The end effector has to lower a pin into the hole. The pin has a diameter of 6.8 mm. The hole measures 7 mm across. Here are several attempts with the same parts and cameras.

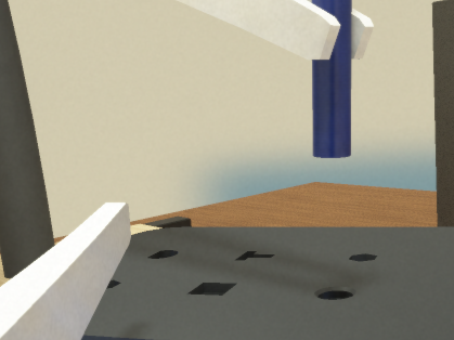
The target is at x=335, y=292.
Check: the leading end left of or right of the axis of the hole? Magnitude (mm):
0.8 mm right

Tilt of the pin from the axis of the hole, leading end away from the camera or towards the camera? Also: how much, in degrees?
2° away

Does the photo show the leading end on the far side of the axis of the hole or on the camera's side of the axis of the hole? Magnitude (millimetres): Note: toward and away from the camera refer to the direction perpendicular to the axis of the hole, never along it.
7.2 mm to the camera's side

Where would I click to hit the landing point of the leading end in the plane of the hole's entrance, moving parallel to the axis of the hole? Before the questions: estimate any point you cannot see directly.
x=340, y=304

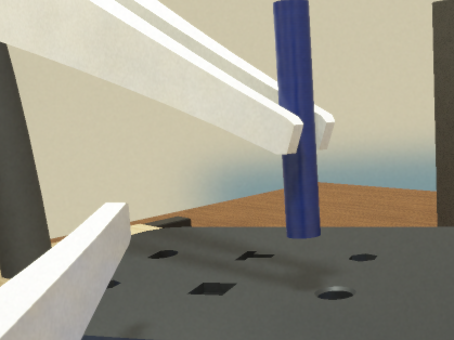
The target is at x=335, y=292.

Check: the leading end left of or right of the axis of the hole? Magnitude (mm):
5.5 mm left

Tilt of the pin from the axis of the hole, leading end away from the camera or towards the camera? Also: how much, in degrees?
3° towards

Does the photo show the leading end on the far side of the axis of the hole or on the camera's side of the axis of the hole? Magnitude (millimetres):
2.5 mm to the far side

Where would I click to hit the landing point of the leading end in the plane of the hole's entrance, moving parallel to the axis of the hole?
x=307, y=290

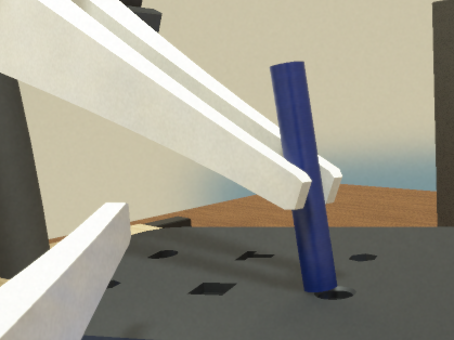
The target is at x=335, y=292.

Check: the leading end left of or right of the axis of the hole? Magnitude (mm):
2.8 mm left

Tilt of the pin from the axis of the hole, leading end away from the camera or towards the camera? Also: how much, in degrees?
4° towards

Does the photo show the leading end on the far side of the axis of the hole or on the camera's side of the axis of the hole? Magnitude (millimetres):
2.2 mm to the far side

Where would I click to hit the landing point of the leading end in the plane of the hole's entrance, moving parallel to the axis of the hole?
x=320, y=290

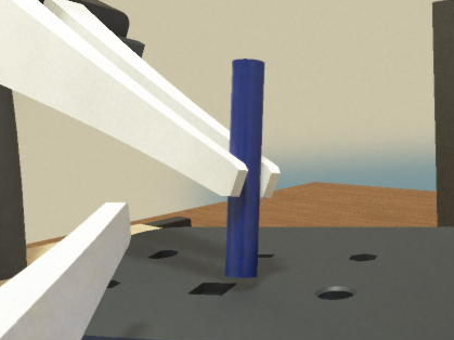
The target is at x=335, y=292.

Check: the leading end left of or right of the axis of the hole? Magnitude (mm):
19.0 mm left

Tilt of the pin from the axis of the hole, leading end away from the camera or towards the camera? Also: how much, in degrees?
10° towards

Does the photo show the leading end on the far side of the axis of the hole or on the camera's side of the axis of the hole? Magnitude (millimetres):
8.3 mm to the far side

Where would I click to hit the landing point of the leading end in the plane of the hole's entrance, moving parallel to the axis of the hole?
x=242, y=287

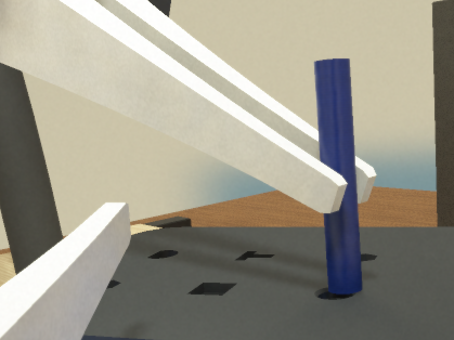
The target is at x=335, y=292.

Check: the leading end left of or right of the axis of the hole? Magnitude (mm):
2.1 mm right

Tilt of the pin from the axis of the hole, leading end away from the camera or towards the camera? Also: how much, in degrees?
3° towards

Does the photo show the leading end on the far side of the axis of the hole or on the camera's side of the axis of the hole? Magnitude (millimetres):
0.8 mm to the far side

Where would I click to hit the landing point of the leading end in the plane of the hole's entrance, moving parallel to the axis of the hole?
x=345, y=291
